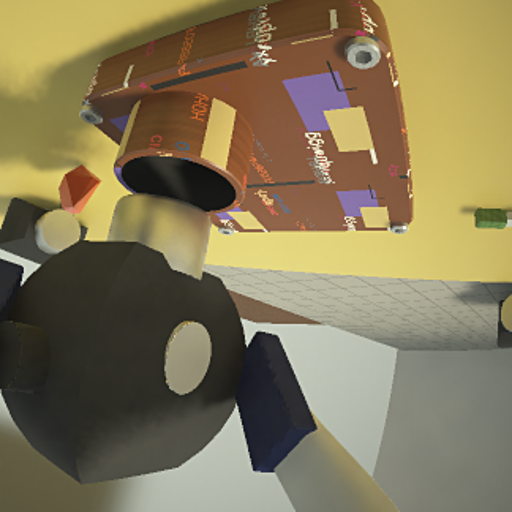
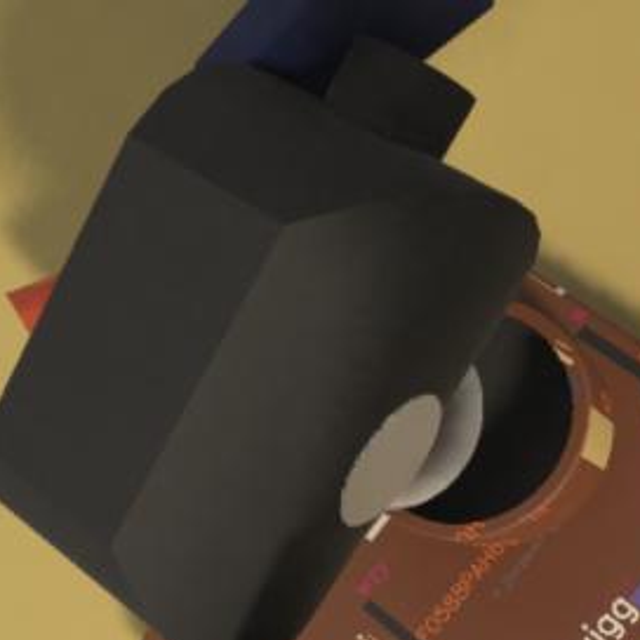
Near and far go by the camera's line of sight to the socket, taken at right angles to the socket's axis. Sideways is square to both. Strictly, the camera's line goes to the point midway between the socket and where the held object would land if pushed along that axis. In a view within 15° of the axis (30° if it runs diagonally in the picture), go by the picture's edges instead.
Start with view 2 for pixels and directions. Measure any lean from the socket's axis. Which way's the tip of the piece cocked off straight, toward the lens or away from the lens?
Toward

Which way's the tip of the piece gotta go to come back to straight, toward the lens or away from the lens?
Away

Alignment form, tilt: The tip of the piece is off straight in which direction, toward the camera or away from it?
The tip is off straight by 2° toward the camera.

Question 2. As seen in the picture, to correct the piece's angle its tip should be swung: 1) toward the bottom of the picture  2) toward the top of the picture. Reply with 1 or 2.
1

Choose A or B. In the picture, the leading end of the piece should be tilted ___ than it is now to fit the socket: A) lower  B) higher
A

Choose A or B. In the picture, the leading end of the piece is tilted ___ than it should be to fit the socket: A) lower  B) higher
B

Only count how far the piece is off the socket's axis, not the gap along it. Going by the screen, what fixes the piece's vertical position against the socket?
Bring it higher

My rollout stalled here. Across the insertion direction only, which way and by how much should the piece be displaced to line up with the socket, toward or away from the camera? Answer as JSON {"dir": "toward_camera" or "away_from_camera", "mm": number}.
{"dir": "toward_camera", "mm": 7}

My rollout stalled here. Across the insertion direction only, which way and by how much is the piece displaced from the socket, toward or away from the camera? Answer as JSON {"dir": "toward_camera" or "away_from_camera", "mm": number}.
{"dir": "away_from_camera", "mm": 7}
